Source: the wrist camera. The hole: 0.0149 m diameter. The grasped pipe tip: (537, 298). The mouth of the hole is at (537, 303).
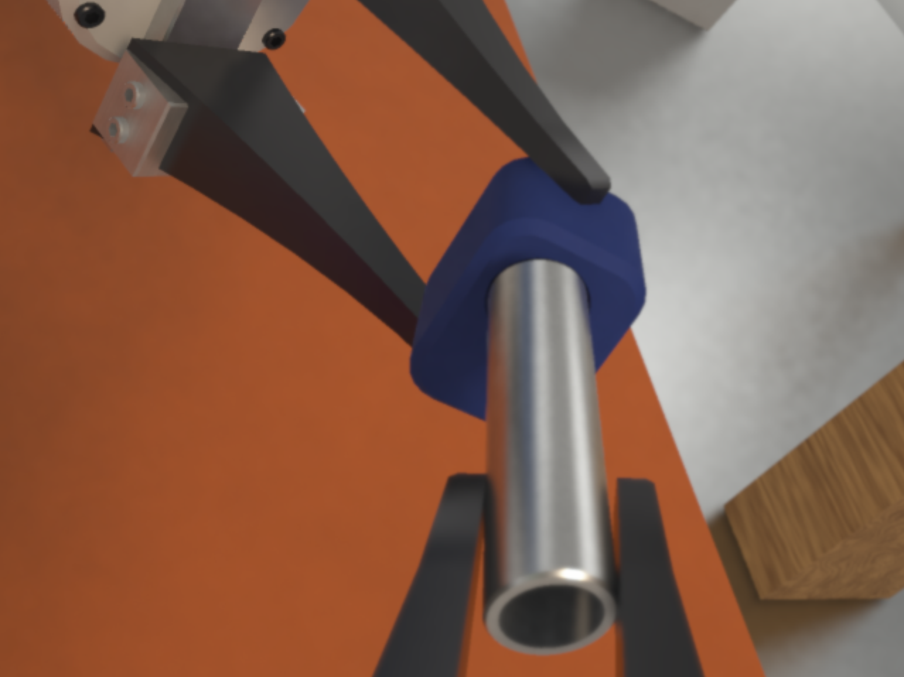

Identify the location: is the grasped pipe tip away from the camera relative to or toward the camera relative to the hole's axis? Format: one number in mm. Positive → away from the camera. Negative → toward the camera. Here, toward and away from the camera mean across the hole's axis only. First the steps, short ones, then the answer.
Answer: Tip at (537, 298), hole at (537, 303)
Gap along the axis ≈ 3.9 mm
Pushed straight in, it lands at (538, 283)
Its miss has a component of 20.2 px toward the camera
Scale that way ≈ 6.03 px/mm
Offset = 20.2 / 6.03 = 3.3 mm
=> -3.3
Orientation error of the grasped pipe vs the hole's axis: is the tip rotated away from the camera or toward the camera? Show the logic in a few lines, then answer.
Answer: Tip at (537, 298)
30 mm back along its center line: (545, 472)
If it were straight, that would be at (532, 448)
The difference has a component of 24.8 px away from the camera
At about 7.01 px/mm, that's 24.8 / 7.01 = 3.5 mm
Its back end leans asin(3.5 / 30) = 7° that way, so its tip points toward the camera
=> toward
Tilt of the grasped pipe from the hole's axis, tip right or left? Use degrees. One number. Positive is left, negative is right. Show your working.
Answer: Tip at (537, 298)
30 mm back along its center line: (545, 472)
If it were straight, that would be at (532, 448)
The difference has a component of 13.4 px right
At about 9.11 px/mm, that's 13.4 / 9.11 = 1.5 mm
Its back end leans asin(1.5 / 30) = 3° that way, so its tip points left
=> 3
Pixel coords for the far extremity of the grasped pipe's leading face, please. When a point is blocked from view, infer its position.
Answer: (536, 335)
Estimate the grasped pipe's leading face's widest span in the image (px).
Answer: 98
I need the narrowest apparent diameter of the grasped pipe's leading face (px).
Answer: 75
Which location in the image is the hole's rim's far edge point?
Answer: (536, 347)
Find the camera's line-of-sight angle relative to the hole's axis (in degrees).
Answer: 33
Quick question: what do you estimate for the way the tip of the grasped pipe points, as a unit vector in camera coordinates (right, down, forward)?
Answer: [-0.12, -0.55, 0.83]
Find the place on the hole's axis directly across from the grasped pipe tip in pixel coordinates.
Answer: (537, 319)
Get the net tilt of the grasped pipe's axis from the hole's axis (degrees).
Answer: 7
